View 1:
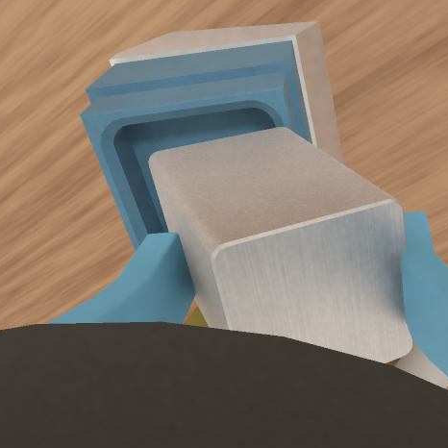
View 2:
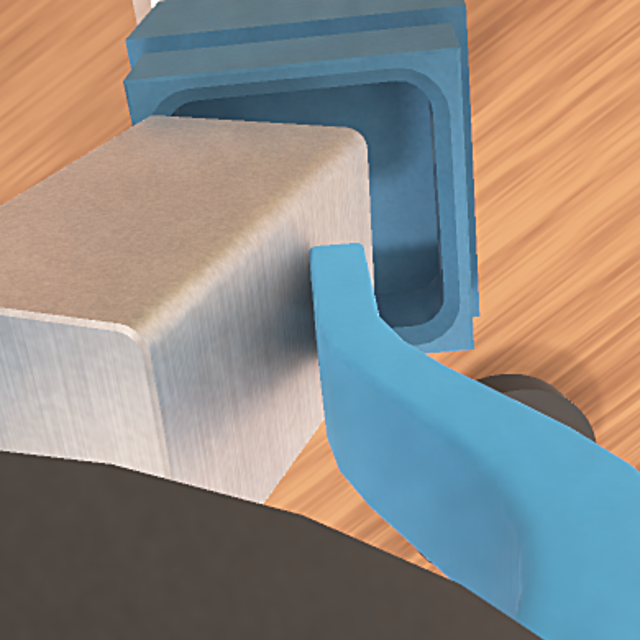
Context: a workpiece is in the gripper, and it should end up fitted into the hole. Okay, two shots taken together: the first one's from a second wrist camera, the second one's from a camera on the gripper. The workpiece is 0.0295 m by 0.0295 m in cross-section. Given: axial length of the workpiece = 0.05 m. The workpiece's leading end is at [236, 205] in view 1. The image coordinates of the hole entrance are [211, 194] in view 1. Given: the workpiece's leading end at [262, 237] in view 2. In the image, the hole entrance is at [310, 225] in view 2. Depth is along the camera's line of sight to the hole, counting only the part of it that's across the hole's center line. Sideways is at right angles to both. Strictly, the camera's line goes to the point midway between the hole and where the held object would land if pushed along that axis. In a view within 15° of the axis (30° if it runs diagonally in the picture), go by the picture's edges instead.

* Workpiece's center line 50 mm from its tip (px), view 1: [326, 308]
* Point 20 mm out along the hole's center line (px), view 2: [302, 290]
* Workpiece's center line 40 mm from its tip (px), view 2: [86, 399]
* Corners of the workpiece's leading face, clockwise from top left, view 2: [143, 117], [364, 131], [375, 352], [177, 325]
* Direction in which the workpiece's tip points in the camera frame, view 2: [0.35, -0.52, 0.78]
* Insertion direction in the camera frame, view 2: [0.00, -0.52, 0.86]
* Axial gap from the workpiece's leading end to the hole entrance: 6 mm
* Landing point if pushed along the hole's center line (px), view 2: [265, 220]
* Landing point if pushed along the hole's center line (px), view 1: [238, 195]
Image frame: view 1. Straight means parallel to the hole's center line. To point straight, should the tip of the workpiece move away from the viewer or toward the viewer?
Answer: toward
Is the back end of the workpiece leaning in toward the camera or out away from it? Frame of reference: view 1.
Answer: toward
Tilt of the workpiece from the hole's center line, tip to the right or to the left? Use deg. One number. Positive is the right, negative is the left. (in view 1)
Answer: -18
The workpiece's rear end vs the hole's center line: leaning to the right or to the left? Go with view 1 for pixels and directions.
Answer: Right
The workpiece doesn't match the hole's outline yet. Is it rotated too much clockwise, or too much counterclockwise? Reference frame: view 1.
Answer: It's rotated too much clockwise.
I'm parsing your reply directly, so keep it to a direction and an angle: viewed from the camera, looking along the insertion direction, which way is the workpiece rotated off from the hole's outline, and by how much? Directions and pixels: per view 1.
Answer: clockwise 3°
